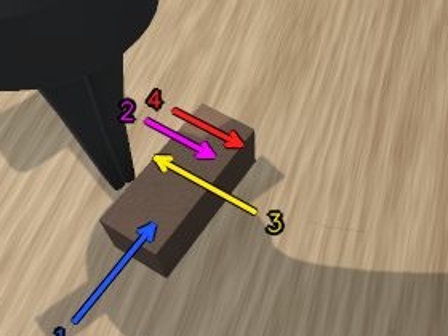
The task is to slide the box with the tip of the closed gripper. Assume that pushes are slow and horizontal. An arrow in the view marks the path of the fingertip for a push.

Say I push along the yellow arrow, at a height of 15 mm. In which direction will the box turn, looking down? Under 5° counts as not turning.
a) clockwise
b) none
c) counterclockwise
c
